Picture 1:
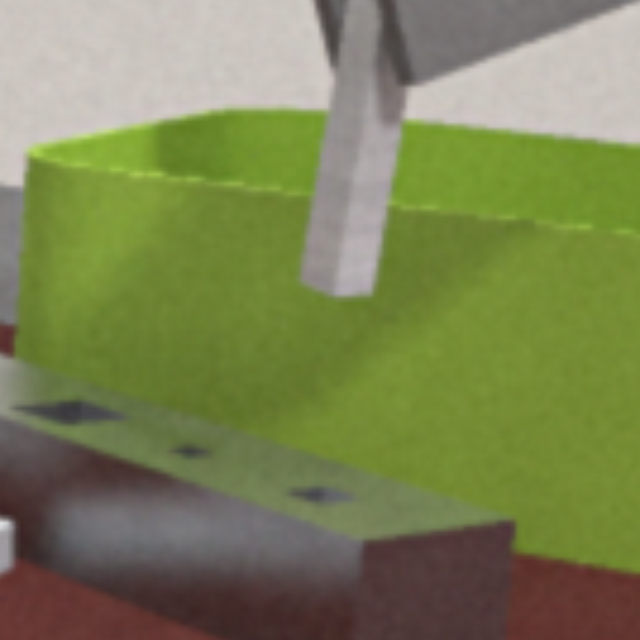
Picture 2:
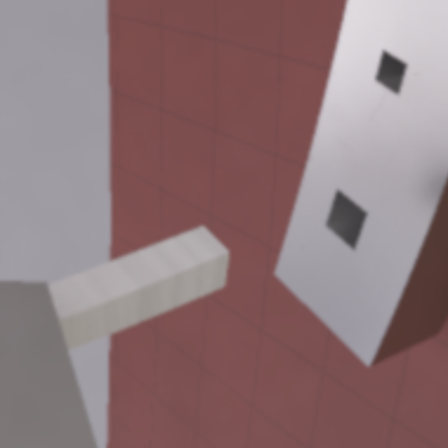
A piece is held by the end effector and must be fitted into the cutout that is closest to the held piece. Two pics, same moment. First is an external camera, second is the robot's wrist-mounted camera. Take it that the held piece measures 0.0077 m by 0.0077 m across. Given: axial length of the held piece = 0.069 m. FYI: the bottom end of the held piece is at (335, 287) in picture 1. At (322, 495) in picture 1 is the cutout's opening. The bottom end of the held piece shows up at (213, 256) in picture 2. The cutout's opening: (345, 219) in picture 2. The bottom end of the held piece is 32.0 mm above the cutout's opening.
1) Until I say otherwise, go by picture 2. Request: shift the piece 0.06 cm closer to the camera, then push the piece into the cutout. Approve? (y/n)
No. Swing the piece's tail end 5° up in the image and 6° closer to the camera, pivoting on its tip. Then make that move, and slide it straight in.
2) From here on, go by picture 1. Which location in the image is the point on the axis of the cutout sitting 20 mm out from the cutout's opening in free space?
(332, 365)
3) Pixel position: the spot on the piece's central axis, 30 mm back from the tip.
(370, 91)
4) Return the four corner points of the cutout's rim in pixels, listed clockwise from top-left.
(281, 491), (324, 486), (363, 499), (320, 504)
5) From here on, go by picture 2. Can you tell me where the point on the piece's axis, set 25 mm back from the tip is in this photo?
(84, 308)
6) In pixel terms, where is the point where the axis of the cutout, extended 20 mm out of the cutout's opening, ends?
(269, 242)
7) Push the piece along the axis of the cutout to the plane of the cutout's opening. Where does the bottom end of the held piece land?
(343, 217)
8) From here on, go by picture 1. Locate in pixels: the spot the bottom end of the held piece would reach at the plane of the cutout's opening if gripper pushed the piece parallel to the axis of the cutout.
(318, 496)
